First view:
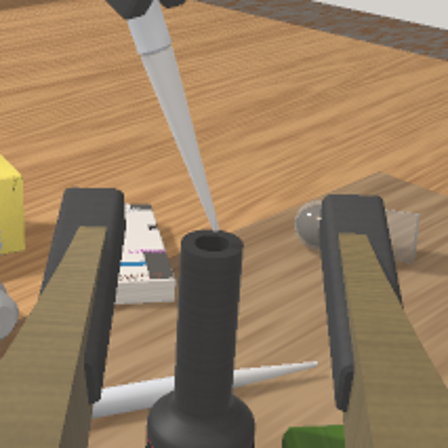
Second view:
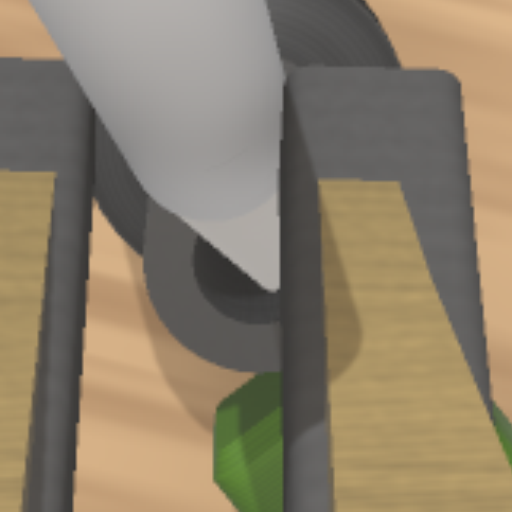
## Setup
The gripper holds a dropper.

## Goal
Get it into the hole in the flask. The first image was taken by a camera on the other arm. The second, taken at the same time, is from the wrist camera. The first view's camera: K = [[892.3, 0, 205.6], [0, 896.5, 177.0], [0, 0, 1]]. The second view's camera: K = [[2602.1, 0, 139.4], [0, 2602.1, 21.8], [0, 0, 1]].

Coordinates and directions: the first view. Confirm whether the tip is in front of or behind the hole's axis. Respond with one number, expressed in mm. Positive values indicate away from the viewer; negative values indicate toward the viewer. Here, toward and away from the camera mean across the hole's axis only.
0.5
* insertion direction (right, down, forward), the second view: [0.02, -0.12, 0.99]
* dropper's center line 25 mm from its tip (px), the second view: (245, 216)
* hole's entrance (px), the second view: (258, 260)
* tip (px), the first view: (216, 230)
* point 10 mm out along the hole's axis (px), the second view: (261, 293)
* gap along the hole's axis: 3.5 mm
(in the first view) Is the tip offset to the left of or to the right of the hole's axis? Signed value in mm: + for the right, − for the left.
0.9
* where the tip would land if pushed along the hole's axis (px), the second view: (270, 267)
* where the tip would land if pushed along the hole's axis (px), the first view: (215, 242)
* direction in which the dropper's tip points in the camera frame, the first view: [0.31, 0.91, 0.27]
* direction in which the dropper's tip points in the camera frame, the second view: [0.11, 0.24, 0.96]
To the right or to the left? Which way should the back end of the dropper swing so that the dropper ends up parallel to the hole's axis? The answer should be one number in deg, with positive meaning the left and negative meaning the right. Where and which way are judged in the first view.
-21
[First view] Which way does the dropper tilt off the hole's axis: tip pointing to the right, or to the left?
right
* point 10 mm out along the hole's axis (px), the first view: (214, 207)
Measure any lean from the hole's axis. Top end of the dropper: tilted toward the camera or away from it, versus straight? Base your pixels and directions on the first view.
Away
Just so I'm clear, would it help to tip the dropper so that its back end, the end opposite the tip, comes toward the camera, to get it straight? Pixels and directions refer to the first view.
Yes
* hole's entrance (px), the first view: (212, 243)
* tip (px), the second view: (271, 278)
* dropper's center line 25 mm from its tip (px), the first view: (185, 138)
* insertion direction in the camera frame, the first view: [-0.05, 0.92, 0.39]
